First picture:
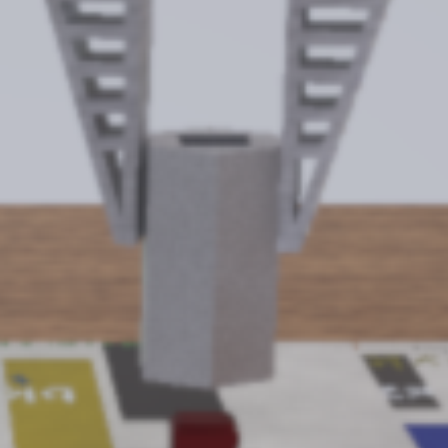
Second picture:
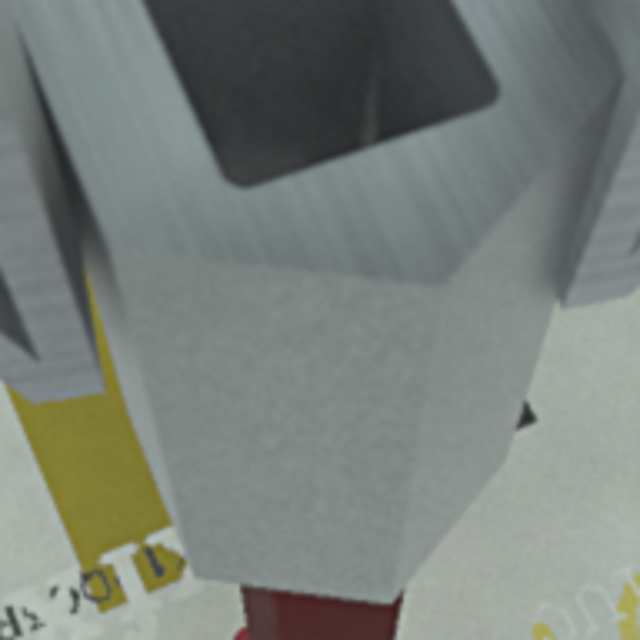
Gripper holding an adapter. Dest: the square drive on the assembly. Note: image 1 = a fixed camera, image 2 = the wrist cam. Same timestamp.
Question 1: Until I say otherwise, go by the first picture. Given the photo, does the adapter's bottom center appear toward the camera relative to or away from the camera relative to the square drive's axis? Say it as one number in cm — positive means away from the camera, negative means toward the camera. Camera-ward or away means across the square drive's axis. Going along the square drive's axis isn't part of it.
0.01
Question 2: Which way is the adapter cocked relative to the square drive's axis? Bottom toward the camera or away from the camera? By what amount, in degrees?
0°
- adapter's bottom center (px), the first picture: (206, 371)
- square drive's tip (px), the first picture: (204, 417)
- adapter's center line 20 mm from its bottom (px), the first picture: (209, 266)
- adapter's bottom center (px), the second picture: (316, 438)
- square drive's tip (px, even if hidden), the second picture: (316, 485)
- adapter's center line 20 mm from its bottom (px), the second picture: (315, 301)
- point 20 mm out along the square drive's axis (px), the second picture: (316, 370)
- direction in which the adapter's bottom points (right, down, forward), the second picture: [0.00, 0.37, 0.93]
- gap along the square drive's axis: 0.89 cm
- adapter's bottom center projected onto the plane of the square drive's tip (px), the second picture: (316, 484)
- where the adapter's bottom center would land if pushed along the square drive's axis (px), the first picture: (204, 417)
